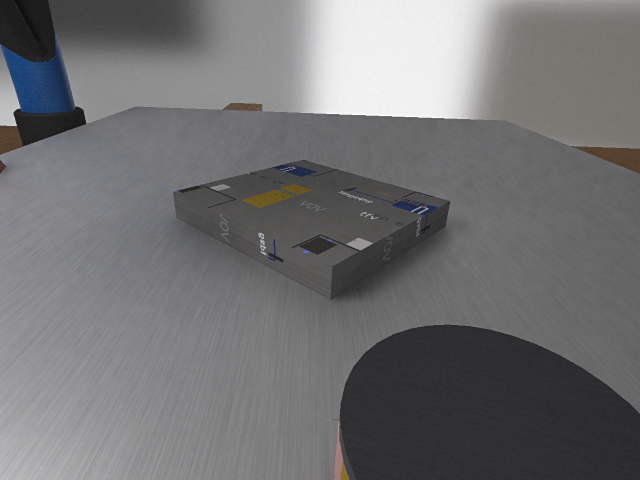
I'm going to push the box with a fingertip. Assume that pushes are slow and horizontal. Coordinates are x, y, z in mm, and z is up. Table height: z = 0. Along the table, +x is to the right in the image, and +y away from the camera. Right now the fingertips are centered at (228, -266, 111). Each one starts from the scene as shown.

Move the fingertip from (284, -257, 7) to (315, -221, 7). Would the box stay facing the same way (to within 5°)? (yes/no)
no

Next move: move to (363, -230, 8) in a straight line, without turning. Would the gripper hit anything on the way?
Yes

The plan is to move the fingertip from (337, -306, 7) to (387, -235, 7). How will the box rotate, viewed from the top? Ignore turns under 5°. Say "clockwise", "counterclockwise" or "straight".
counterclockwise

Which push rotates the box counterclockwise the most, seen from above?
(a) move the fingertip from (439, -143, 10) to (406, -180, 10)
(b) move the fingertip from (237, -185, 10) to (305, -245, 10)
(b)

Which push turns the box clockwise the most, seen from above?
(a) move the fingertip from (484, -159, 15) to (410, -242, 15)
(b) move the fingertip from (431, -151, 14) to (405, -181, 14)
(a)

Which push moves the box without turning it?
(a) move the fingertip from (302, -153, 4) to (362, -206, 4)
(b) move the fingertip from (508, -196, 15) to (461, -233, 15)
(a)

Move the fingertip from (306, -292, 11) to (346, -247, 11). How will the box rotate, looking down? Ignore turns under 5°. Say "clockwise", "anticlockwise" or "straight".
straight

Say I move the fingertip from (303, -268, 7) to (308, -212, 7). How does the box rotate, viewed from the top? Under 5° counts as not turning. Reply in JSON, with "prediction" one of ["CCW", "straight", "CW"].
{"prediction": "CW"}
